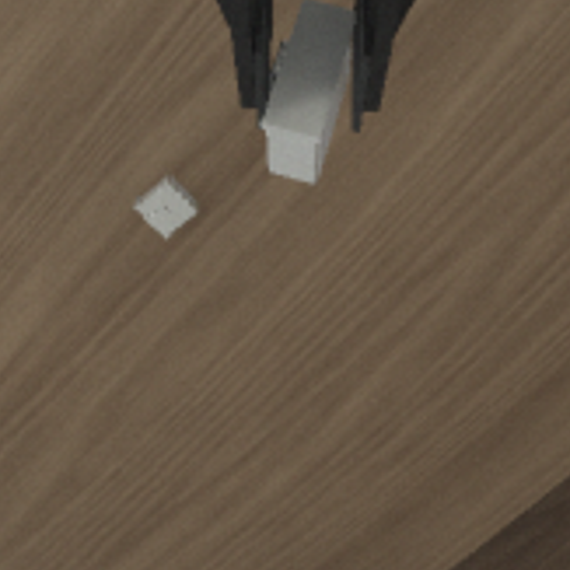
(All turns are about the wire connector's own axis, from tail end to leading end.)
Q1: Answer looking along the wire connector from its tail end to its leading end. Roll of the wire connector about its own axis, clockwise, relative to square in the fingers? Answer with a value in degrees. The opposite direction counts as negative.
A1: +14
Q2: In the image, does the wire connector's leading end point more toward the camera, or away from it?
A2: away
